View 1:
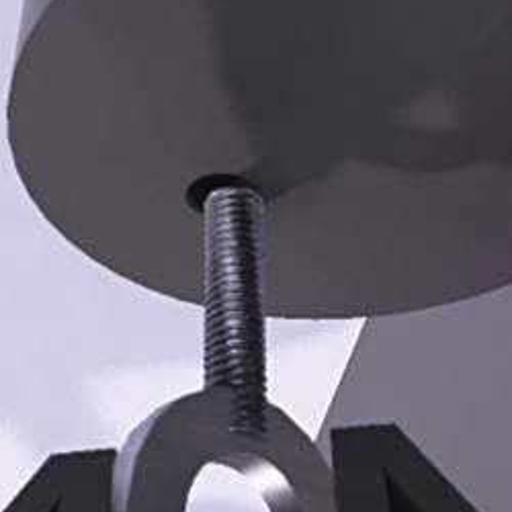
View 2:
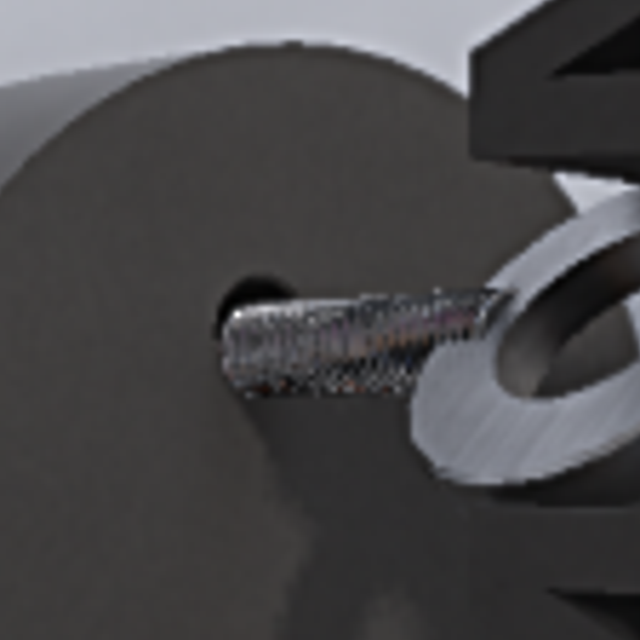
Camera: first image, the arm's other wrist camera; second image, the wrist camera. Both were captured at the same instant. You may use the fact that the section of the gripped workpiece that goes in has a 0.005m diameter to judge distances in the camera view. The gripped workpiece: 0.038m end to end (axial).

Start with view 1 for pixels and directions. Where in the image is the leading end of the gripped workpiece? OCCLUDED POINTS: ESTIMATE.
(234, 201)
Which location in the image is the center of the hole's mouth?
(221, 195)
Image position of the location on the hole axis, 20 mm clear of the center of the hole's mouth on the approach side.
(226, 419)
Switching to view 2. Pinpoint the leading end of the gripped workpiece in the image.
(256, 350)
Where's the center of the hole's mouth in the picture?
(262, 332)
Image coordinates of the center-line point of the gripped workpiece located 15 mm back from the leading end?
(435, 343)
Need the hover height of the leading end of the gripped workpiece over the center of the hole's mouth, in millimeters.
0.3 mm
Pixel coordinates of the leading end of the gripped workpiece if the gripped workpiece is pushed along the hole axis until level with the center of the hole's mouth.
(253, 350)
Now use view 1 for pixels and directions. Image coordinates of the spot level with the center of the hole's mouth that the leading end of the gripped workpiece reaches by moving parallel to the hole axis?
(234, 198)
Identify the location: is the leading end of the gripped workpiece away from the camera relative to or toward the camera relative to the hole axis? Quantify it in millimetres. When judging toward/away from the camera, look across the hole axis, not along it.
Away, 0.5 mm
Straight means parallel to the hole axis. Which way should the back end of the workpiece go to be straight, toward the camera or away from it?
Toward the camera, by 2.7°.
